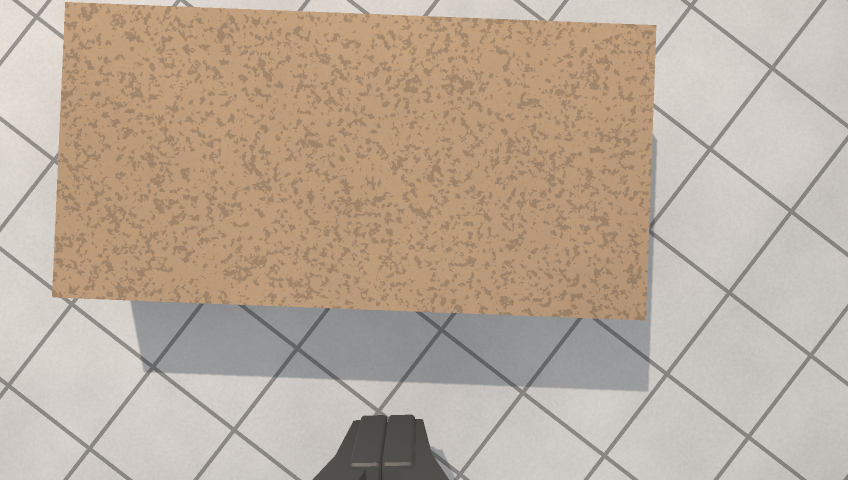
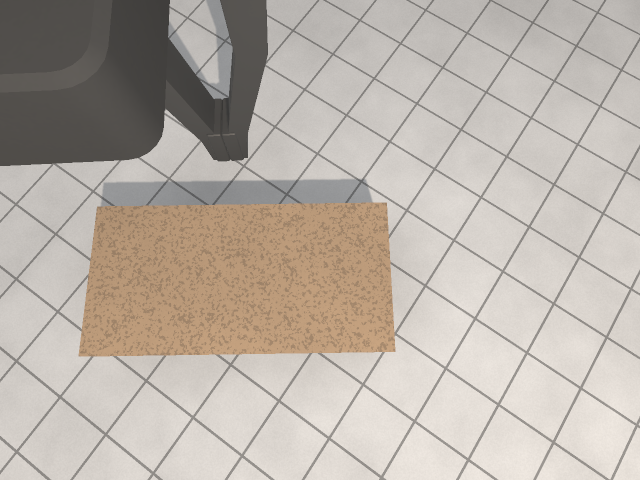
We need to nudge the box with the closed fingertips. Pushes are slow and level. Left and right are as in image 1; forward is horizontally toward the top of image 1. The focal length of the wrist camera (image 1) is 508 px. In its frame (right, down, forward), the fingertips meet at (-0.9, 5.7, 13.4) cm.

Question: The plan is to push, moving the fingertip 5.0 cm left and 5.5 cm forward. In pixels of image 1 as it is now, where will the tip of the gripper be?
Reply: (199, 247)

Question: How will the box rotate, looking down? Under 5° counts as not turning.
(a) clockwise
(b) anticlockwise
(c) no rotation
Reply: a

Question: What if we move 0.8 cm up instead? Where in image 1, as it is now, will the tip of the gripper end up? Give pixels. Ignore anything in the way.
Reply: (387, 467)
